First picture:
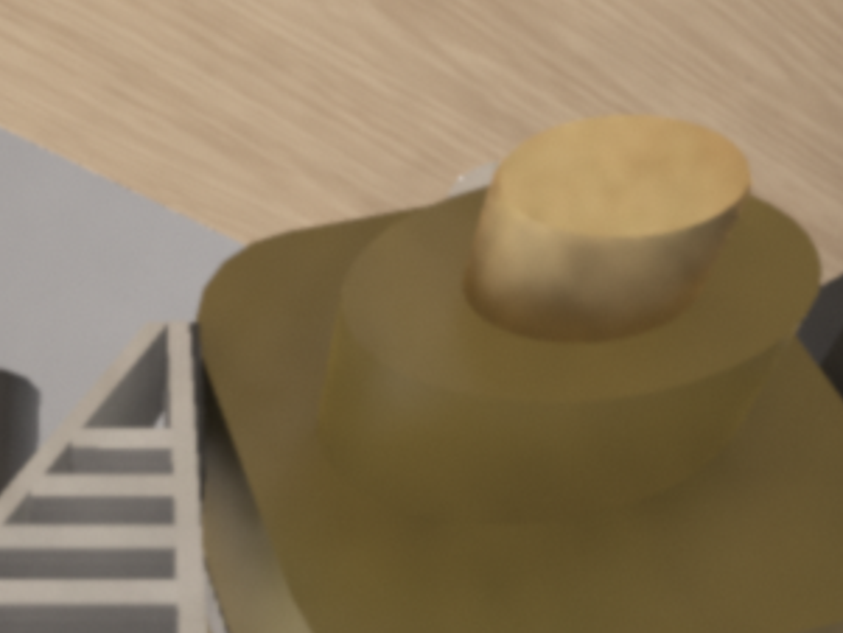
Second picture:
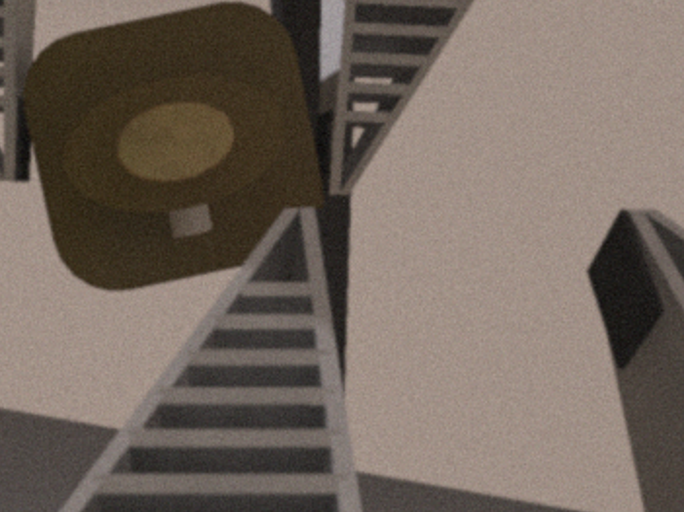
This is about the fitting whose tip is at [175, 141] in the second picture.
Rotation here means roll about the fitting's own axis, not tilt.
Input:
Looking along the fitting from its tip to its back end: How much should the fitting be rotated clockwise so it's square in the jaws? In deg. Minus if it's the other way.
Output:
14

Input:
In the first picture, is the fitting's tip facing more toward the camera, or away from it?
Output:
toward

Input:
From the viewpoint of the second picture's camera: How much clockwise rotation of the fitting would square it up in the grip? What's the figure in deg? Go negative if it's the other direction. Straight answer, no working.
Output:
14

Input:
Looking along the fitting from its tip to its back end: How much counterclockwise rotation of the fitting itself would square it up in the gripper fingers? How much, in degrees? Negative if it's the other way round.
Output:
-14

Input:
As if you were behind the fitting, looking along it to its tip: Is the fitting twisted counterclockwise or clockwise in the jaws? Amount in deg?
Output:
14° clockwise
